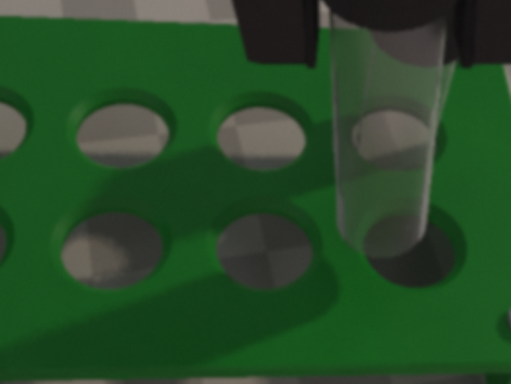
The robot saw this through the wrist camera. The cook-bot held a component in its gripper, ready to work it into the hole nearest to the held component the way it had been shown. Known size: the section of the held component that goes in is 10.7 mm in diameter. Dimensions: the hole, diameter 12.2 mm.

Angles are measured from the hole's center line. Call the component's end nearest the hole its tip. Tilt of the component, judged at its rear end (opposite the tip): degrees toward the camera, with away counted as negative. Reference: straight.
6°
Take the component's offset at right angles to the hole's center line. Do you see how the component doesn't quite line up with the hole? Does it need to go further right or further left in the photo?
It needs to go further right.
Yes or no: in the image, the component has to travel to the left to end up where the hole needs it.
No
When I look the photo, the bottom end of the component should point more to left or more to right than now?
left
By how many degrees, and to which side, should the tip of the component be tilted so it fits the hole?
6° to the left
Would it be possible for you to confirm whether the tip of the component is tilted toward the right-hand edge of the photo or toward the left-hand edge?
It is tilted toward the right-hand edge.
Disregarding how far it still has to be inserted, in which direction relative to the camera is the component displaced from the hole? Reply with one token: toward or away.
toward
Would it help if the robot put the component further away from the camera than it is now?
Yes
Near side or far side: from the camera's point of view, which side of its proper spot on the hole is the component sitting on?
Near side
